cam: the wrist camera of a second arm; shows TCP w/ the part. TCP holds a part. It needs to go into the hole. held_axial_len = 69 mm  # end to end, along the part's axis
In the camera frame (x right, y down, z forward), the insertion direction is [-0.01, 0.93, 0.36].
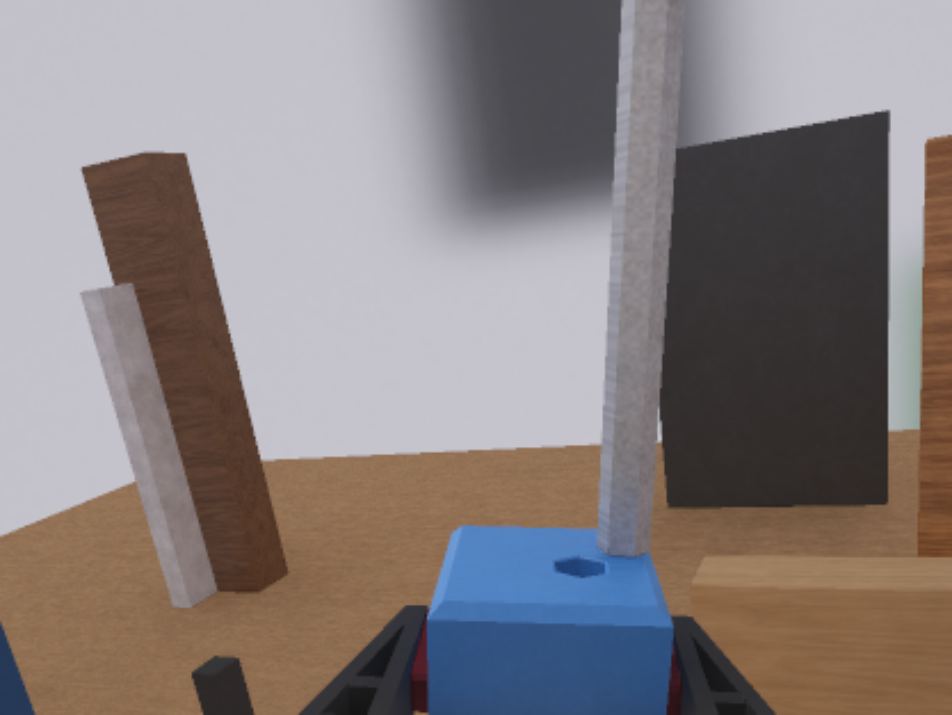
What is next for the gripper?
Tilt the part's back end 3° closer to the camera, pivoting on its leading end. Turn it 20° clockwise, as seen from its back end. Shift the part 4.4 mm left and 4.4 mm closer to the camera. Then slide it straight in.

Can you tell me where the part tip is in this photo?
[622, 551]

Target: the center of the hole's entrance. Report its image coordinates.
[580, 566]

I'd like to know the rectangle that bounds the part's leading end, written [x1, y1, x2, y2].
[597, 544, 648, 559]

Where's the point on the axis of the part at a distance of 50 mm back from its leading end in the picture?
[651, 29]

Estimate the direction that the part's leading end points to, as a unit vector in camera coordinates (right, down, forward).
[-0.01, 0.95, 0.31]

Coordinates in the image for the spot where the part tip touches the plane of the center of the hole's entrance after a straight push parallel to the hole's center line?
[622, 554]
